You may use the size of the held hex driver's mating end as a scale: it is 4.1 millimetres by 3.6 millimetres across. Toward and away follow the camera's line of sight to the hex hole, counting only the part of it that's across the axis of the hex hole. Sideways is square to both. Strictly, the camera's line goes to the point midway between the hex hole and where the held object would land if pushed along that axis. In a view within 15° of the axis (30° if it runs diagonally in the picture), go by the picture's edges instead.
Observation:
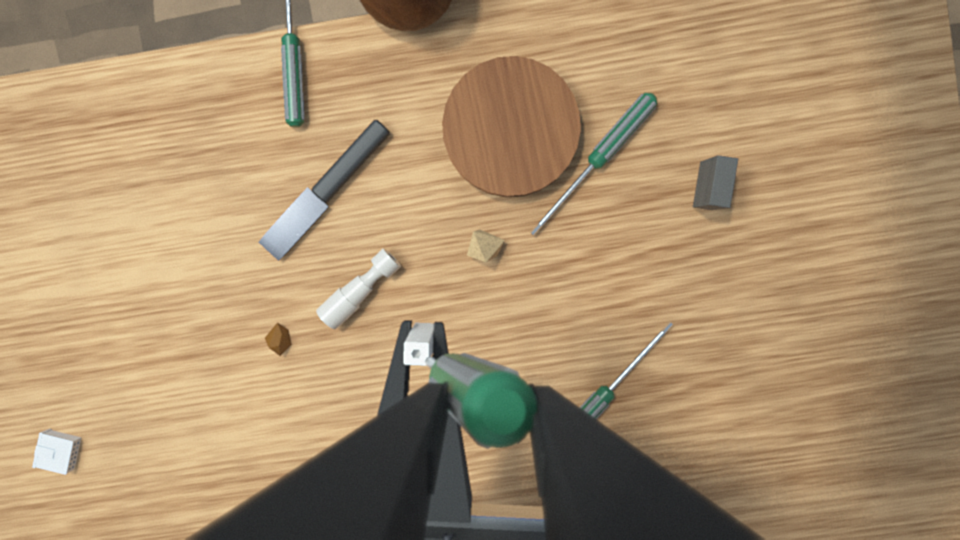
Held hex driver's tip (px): (428, 361)
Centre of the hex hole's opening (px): (416, 354)
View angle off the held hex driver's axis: 7°
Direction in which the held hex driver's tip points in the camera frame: [-0.18, 0.08, 0.98]
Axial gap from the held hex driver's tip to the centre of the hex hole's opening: 12 mm
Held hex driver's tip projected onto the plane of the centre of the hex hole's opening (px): (431, 352)
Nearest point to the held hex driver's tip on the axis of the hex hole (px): (412, 362)
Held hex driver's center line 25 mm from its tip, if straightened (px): (422, 381)
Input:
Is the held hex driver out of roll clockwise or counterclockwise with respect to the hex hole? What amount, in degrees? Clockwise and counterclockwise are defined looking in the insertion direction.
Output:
Counterclockwise, 1°
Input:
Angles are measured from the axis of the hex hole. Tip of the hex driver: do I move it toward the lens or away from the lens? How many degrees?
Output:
Toward the lens, 17°
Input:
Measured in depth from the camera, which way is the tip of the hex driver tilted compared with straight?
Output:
Away from the camera
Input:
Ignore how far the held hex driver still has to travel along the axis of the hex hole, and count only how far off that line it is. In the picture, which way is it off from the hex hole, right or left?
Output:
right
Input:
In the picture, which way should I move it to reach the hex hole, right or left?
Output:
left
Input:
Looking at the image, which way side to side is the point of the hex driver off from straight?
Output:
Left
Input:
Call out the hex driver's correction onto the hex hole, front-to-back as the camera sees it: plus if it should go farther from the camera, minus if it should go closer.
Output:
+3 mm
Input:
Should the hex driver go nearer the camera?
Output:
No
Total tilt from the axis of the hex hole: 18°
